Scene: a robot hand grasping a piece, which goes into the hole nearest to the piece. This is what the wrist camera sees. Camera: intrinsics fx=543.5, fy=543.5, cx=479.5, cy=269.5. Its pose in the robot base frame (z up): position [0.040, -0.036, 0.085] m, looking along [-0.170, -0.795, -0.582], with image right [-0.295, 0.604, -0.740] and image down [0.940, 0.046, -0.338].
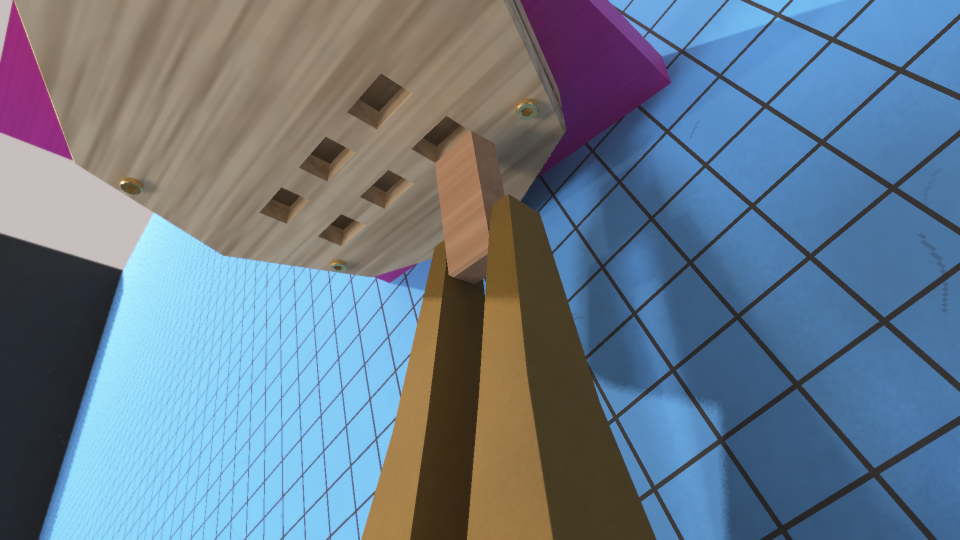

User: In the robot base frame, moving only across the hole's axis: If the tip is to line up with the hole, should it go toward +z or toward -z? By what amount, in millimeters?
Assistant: 2.9 mm +z
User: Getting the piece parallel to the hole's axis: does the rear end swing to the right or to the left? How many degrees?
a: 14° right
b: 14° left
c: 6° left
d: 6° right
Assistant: c
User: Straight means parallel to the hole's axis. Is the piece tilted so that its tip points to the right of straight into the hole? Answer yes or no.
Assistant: no
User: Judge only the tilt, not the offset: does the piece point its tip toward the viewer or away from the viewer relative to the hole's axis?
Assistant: Toward
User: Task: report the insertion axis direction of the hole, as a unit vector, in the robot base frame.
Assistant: [-0.87, -0.49, 0.00]
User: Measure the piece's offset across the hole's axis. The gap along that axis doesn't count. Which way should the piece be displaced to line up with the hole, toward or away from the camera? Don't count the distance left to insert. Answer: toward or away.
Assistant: away
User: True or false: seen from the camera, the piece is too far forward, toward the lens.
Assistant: True
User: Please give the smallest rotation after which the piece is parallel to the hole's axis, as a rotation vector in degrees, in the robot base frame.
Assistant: [3, -5, -2]
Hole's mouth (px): (441, 141)
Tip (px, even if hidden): (463, 151)
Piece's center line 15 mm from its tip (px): (473, 211)
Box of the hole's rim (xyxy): [410, 115, 472, 163]
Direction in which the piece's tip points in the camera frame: [-0.14, -0.86, 0.50]
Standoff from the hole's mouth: 3.8 mm
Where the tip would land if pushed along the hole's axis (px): (463, 138)
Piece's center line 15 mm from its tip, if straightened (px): (465, 209)
